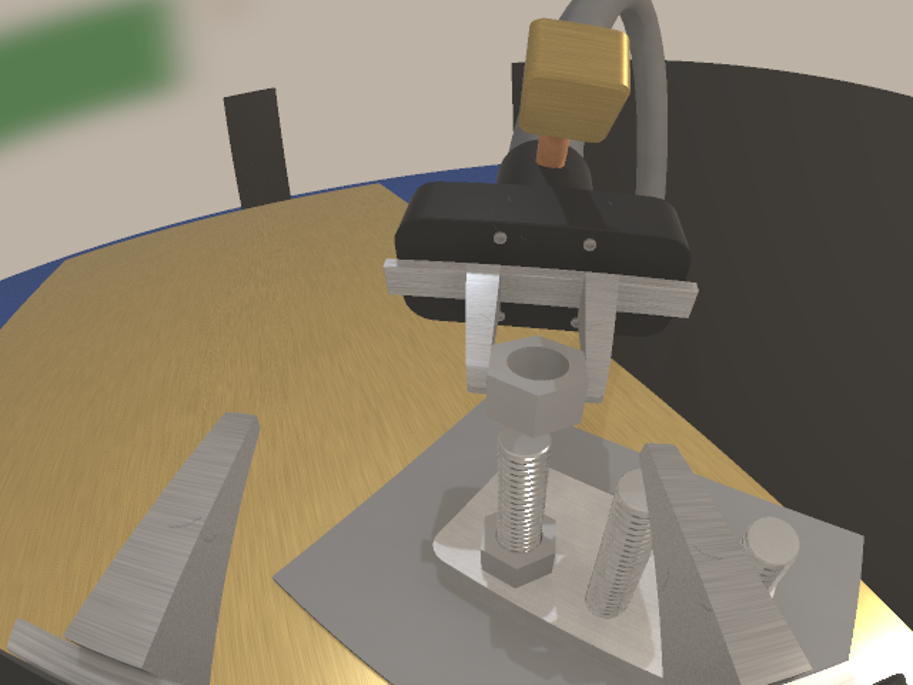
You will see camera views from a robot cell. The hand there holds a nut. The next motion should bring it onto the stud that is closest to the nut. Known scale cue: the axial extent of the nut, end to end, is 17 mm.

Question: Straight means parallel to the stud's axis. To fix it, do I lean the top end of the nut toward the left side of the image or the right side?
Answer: Left side

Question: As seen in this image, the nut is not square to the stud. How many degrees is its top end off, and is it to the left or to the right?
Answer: 3 degrees, to the right

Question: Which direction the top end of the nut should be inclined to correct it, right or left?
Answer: It should be inclined to the left.

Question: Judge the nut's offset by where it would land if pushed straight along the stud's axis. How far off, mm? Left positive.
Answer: -2.4 mm

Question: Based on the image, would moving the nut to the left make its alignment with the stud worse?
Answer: No

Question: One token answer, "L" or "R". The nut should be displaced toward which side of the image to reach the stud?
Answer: L

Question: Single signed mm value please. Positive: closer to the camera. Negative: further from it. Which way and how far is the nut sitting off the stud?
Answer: -3.7

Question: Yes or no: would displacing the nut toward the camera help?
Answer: Yes

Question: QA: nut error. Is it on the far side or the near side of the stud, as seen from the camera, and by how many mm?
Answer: Far side, 3.7 mm
